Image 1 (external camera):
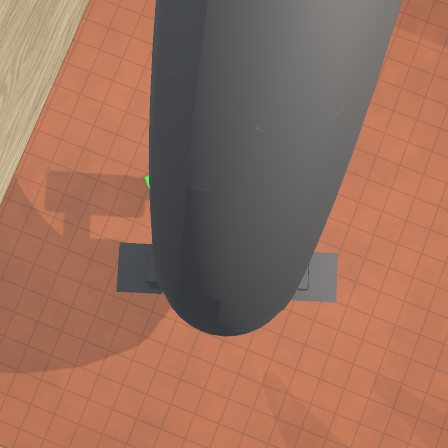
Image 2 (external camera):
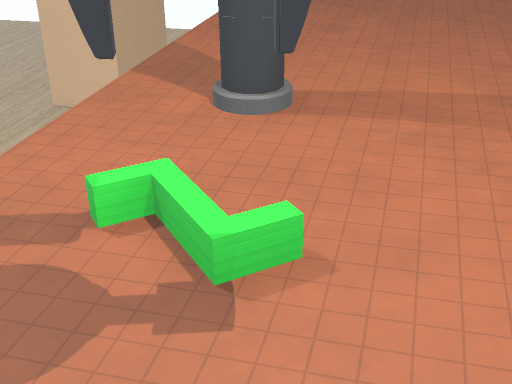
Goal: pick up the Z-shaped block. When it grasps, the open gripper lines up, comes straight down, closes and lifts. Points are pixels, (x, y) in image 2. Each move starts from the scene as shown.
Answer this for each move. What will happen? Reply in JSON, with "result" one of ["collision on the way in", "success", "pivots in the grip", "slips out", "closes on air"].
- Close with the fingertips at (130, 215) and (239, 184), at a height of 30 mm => {"result": "success"}
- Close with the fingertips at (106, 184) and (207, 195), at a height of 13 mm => {"result": "slips out"}
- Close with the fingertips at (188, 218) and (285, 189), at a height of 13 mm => {"result": "collision on the way in"}
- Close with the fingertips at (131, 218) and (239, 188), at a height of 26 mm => {"result": "success"}
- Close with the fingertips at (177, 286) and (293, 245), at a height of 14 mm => {"result": "collision on the way in"}
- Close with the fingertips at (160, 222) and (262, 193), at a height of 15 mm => {"result": "success"}
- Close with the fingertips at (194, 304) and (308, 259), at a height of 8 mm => {"result": "closes on air"}
